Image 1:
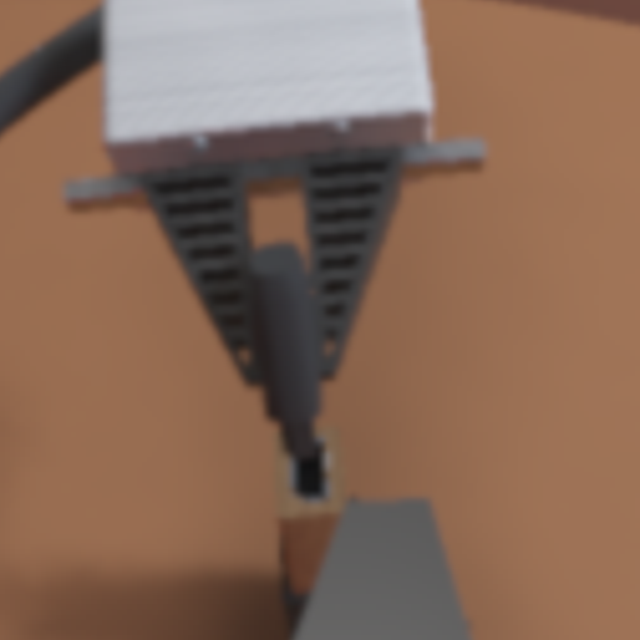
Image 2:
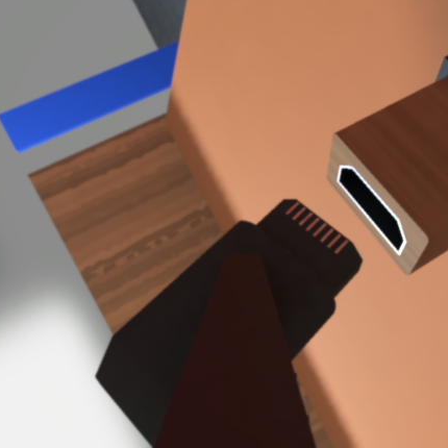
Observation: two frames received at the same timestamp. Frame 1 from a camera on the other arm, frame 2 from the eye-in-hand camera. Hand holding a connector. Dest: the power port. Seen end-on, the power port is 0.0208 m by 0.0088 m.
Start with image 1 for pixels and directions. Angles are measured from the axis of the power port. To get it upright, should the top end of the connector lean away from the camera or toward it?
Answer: toward
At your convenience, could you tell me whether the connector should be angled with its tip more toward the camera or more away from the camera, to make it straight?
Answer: Away
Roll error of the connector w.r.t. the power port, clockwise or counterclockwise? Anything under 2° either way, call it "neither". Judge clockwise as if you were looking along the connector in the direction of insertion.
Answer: neither
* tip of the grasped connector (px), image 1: (299, 437)
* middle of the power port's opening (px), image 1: (308, 470)
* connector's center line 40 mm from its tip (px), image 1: (279, 287)
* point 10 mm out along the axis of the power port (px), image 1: (304, 443)
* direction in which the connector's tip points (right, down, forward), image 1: [0.06, 0.88, 0.47]
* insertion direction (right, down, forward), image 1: [0.02, 0.73, 0.69]
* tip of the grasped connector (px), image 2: (322, 229)
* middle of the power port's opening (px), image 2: (370, 204)
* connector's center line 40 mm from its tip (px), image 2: (168, 383)
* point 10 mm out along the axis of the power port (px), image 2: (331, 227)
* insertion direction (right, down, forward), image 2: [0.85, -0.45, 0.26]
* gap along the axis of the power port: 12.3 mm
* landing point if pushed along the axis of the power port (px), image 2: (371, 201)
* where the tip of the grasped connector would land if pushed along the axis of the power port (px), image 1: (304, 470)
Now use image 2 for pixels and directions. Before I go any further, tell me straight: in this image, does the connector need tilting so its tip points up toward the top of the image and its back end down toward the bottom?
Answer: No
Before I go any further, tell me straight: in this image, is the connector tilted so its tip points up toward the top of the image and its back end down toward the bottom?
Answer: Yes
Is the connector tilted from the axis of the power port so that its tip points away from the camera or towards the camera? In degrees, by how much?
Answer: away, 6°
